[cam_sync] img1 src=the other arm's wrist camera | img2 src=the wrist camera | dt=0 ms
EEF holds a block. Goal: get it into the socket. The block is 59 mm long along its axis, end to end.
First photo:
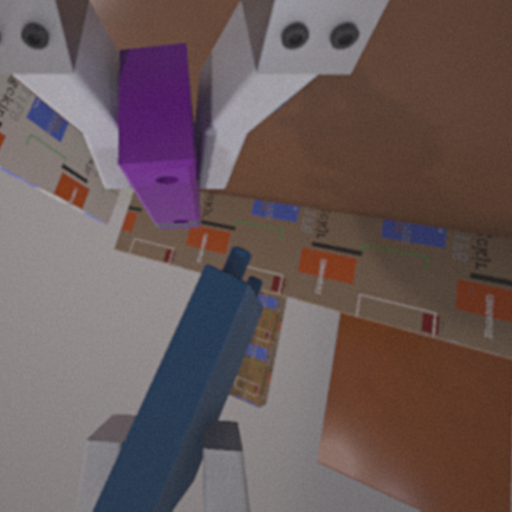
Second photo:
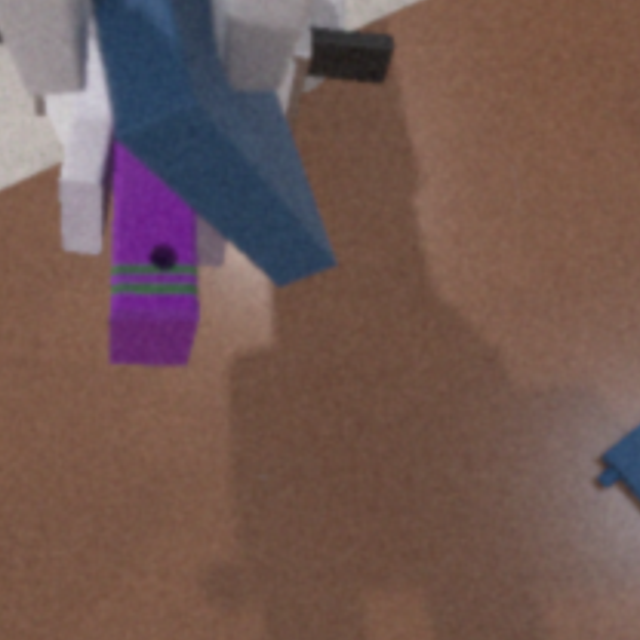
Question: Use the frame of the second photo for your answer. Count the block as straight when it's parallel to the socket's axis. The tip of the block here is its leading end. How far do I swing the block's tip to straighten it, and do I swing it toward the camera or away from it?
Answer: 8°, toward the camera

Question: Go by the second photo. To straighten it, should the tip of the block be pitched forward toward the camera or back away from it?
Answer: The tip should be pitched forward toward the camera.

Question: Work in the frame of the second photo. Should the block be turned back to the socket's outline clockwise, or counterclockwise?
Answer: clockwise

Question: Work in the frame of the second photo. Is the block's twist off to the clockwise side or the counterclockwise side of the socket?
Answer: counterclockwise

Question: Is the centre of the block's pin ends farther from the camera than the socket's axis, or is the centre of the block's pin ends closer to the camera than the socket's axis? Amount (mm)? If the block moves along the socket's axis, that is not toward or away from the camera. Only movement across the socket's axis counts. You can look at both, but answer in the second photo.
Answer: 2.3 mm closer

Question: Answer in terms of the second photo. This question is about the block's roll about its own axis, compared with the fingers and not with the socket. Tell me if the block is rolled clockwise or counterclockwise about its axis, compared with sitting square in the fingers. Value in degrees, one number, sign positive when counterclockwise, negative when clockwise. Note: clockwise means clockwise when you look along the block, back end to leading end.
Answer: +11

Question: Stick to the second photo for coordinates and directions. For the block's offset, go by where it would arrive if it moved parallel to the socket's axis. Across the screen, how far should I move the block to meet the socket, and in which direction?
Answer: 20.1 mm to the left

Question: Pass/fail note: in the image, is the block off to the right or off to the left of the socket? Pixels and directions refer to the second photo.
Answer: Off to the right
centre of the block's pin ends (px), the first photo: (250, 266)
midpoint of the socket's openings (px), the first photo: (175, 204)
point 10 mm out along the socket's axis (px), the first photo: (176, 241)
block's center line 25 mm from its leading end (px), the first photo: (212, 358)
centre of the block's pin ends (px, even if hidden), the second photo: (276, 155)
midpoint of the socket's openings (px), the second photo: (163, 162)
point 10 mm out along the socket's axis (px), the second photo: (166, 136)
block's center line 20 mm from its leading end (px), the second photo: (234, 101)
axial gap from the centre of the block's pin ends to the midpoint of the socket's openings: 16.3 mm
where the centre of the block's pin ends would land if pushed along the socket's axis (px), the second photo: (262, 196)
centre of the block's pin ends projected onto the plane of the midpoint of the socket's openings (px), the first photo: (244, 207)

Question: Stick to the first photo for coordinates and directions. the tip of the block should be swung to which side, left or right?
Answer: left

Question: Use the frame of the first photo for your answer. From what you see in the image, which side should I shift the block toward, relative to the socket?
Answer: The left

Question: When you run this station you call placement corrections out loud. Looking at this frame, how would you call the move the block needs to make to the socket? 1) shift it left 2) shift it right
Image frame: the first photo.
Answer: 1
